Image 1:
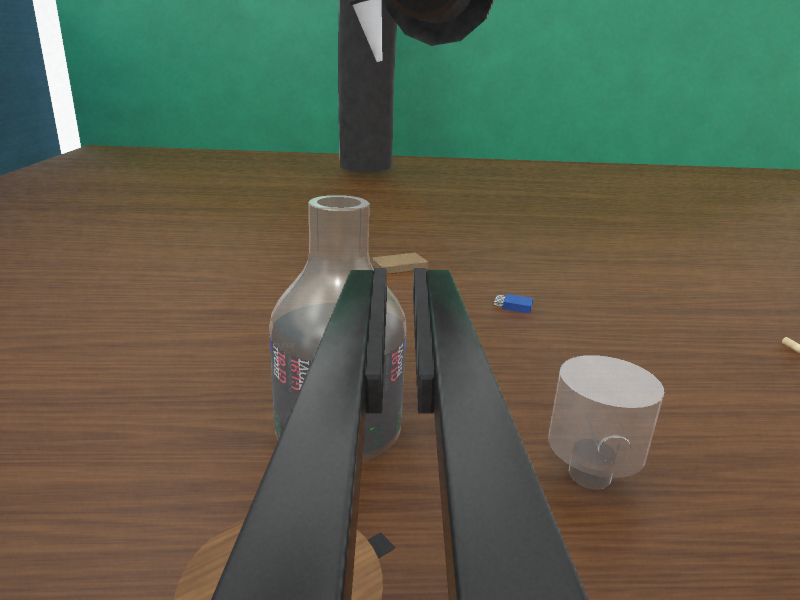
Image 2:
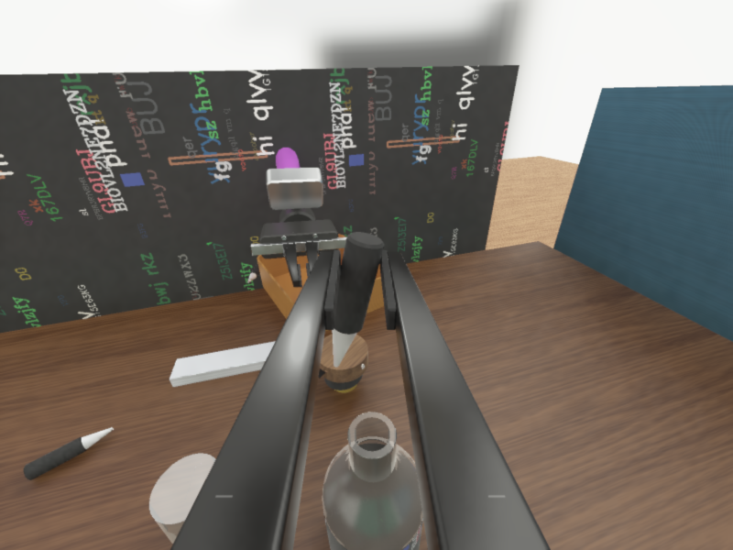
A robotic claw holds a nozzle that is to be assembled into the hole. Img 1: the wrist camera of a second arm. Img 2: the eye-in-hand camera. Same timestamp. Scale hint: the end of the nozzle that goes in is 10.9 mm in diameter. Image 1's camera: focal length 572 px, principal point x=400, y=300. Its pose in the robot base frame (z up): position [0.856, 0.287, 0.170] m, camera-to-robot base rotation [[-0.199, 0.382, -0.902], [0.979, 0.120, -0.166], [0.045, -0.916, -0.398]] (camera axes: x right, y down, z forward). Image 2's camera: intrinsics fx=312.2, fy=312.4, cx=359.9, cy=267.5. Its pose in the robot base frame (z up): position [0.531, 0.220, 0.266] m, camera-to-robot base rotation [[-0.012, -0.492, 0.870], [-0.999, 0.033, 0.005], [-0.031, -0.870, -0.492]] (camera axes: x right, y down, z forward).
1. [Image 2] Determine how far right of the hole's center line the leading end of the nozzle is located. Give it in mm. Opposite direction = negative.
-15
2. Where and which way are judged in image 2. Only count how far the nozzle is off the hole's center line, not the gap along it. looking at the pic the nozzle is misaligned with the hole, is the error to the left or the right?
to the left
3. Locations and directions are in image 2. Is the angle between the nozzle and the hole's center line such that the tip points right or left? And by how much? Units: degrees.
Left, 14.2 deg
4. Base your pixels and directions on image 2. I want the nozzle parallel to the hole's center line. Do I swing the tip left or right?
Right
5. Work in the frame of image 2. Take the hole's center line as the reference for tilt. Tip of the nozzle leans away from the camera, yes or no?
No
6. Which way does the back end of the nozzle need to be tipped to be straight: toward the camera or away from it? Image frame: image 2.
The back end needs to be tipped toward the camera.
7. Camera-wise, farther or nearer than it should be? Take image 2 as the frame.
Nearer
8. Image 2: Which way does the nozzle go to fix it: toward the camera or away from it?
Away from the camera, 4 mm.
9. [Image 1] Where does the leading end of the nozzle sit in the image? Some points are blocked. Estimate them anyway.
x=379, y=61
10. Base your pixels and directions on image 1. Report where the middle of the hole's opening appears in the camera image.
x=339, y=202
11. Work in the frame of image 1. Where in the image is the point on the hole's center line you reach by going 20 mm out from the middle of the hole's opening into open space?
x=339, y=153
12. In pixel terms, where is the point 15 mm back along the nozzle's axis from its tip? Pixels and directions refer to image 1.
x=370, y=18
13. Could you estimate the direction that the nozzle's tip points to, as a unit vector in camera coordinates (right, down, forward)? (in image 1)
[0.21, 0.89, 0.41]
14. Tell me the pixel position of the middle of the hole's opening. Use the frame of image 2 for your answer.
x=372, y=433
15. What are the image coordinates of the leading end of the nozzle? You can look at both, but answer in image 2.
x=336, y=365
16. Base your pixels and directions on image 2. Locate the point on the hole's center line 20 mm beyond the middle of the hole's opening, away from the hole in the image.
x=371, y=408
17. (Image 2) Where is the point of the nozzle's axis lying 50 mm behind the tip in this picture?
x=361, y=257
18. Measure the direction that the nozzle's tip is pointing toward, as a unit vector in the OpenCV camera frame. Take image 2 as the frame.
[-0.21, 0.89, 0.41]
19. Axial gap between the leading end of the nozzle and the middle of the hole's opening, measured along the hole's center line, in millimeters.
55 mm
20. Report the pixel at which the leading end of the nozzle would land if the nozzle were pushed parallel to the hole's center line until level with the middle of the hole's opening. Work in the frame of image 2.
x=343, y=443
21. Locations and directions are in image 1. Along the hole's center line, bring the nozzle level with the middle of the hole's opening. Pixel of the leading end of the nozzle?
x=375, y=202
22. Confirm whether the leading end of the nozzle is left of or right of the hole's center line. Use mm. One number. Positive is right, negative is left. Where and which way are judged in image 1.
15
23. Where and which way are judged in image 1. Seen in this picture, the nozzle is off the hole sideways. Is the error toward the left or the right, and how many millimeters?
Toward the right, 15 mm
